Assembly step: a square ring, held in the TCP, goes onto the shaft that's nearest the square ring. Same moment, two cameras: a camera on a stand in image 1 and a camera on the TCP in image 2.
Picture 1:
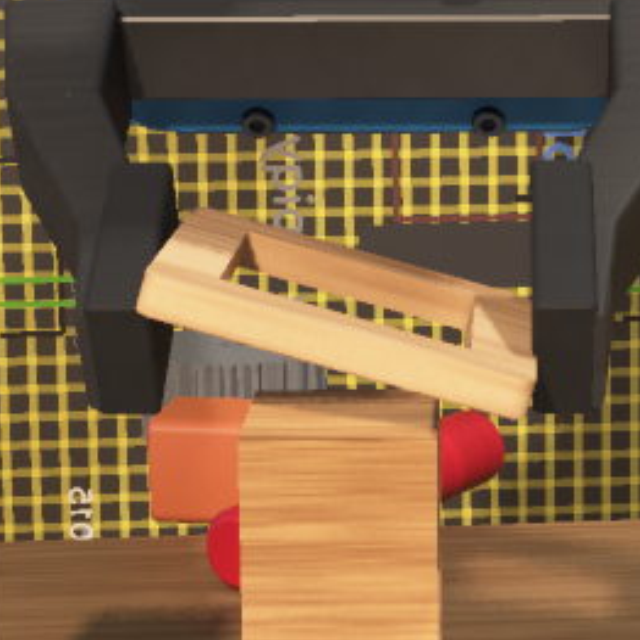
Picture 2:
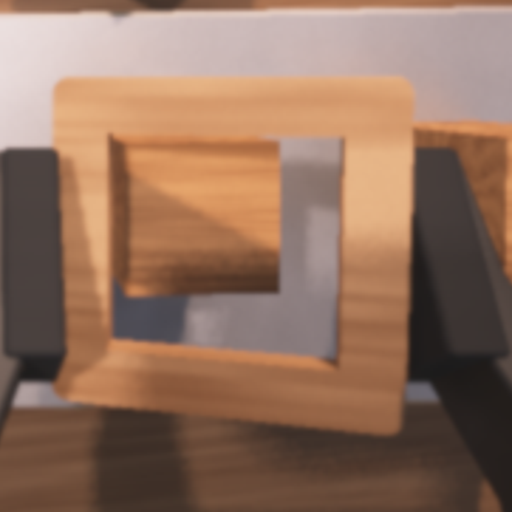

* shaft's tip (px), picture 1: (342, 413)
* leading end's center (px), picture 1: (343, 324)
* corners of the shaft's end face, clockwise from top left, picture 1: (256, 390), (440, 389), (436, 439), (237, 440)
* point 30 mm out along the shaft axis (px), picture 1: (339, 179)
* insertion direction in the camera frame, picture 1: [0.01, 0.99, 0.16]
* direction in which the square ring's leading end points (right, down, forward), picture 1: [-0.28, 0.95, 0.15]
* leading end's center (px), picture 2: (221, 241)
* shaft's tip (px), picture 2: (202, 218)
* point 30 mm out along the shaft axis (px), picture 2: (264, 258)
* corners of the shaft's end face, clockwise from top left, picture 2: (125, 143), (280, 140), (279, 293), (126, 296)
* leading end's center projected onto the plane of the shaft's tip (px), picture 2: (201, 228)
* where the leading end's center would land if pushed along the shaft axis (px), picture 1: (344, 410)
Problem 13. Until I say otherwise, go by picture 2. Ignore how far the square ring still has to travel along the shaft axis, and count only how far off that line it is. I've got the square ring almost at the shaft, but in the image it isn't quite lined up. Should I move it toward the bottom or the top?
top
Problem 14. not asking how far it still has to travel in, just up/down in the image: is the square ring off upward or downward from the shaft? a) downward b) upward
a
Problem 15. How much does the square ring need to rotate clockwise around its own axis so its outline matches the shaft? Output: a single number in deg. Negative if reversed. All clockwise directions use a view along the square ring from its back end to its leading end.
-1
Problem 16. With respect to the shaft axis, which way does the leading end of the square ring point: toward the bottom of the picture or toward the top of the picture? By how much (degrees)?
0 degrees
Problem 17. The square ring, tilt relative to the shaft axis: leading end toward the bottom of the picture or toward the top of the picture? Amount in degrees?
0 degrees
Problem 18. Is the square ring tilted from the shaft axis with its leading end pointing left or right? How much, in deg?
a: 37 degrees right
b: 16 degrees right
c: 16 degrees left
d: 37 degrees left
b
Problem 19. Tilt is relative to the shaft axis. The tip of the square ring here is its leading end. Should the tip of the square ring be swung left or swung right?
It should be swung left.
